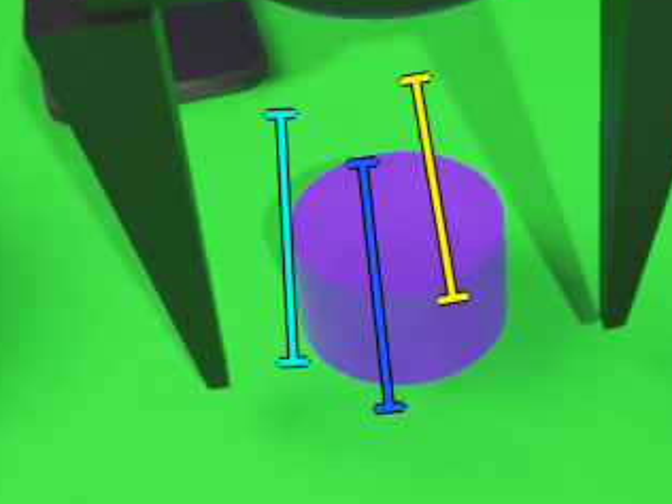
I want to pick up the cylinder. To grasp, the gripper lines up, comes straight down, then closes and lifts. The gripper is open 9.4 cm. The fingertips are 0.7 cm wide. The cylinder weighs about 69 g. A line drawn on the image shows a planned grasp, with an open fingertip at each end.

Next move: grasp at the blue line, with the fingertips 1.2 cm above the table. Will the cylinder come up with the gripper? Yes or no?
Yes
